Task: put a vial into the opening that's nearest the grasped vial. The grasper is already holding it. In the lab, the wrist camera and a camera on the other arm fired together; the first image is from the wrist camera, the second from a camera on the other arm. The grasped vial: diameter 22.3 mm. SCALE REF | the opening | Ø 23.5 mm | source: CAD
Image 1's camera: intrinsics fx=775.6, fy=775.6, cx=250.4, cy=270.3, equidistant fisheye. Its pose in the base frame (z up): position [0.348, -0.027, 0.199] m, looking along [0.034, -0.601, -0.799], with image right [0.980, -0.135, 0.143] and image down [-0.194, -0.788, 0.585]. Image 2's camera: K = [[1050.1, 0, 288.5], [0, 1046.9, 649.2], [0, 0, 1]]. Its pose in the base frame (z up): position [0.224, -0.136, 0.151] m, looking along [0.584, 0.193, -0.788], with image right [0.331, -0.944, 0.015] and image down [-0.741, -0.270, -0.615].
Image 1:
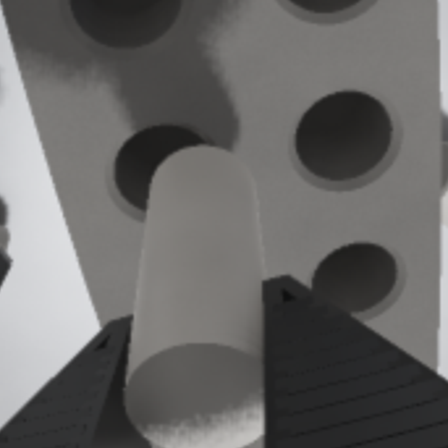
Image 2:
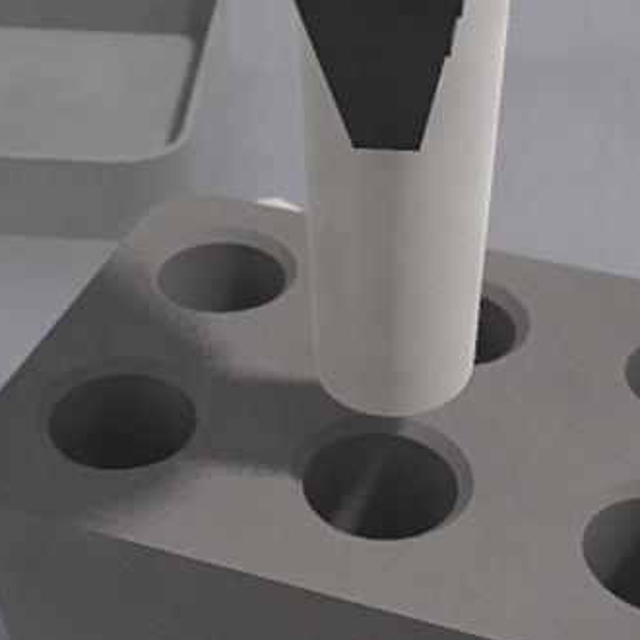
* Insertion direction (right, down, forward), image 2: [-0.01, 0.61, 0.79]
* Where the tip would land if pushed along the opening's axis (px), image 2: [385, 438]
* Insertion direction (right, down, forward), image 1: [-0.14, -0.58, 0.80]
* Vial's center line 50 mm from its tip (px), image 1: [202, 341]
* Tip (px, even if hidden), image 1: [203, 191]
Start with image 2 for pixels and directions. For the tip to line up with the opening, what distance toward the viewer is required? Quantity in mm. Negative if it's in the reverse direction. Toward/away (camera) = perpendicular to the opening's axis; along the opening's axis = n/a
8.0
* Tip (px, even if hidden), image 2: [393, 366]
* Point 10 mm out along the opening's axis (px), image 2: [387, 421]
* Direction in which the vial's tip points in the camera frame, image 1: [-0.05, -0.56, 0.83]
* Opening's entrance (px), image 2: [381, 474]
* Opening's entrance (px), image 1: [164, 175]
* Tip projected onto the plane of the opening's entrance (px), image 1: [197, 162]
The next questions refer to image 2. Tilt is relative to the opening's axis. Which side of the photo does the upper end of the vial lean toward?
The left.
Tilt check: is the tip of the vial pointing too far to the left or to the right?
right
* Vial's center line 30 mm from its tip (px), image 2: [397, 171]
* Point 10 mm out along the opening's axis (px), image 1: [167, 197]
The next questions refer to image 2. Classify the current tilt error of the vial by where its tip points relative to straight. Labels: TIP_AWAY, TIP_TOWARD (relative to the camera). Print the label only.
TIP_AWAY
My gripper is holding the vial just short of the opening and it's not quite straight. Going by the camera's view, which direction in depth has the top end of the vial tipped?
Toward the camera
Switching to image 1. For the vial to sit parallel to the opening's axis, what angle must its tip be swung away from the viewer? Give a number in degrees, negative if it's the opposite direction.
-3
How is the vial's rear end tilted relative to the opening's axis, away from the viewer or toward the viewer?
Toward
